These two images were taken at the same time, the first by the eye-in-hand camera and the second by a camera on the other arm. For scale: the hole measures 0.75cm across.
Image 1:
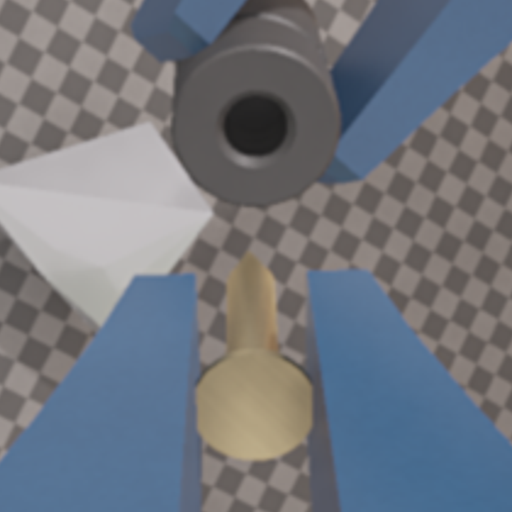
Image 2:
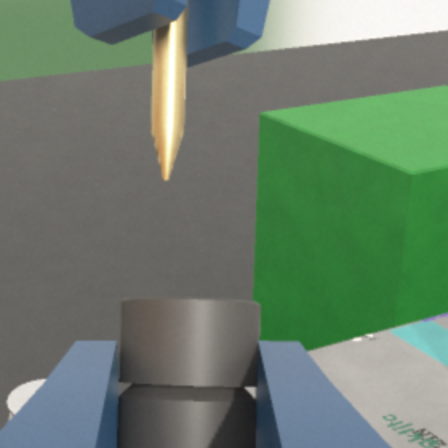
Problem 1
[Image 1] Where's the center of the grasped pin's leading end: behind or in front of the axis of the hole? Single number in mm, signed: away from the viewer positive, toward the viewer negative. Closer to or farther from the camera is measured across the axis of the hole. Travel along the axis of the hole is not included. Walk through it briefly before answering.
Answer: Image 1: tip at (249, 254), hole at (255, 129)
Image 2: tip at (165, 180), hole at (190, 301)
Let g be the gap along the axis, d the offset away from image 1's camera, and s the offset to the right in image 1
s ≈ -1.8 mm
In image 1 it looks 12.8 mm out along the axis: 0.33 g + 0.94 d + 0.02 s = 12.8
In image 2 it looks 17.4 mm out along the axis: 1.0 g - 0.05 d + 0.05 s = 17.4
Solving: g = 17.9 mm, d = 7.4 mm
Final answer: +7.4
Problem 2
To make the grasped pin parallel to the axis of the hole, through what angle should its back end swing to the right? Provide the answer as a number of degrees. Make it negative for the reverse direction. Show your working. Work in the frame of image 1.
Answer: Tip at (249, 254)
30 mm back along its center line: (254, 401)
If it were straight, that would be at (258, 395)
The difference has a component of 5.2 px to the left
At about 11.43 px/mm, that's 5.2 / 11.43 = 0.5 mm
Its back end leans asin(0.5 / 30) = 1° that way, so its tip points to the right
Final answer: +1
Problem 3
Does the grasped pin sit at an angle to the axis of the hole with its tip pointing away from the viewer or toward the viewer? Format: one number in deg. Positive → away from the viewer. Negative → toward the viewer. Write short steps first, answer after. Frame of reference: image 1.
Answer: Tip at (249, 254)
30 mm back along its center line: (254, 401)
If it were straight, that would be at (258, 395)
The difference has a component of 5.0 px away from the viewer
At about 9.9 px/mm, that's 5.0 / 9.9 = 0.5 mm
Its back end leans asin(0.5 / 30) = 1° that way, so its tip points toward the viewer
Final answer: -1
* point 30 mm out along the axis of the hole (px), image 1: (265, 235)
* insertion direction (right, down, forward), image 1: [-0.02, -0.49, 0.87]
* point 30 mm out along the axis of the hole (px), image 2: (198, 84)
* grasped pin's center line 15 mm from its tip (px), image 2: (169, 77)
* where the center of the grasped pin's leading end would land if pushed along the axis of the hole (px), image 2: (161, 303)
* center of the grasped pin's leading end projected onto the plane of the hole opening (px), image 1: (245, 190)
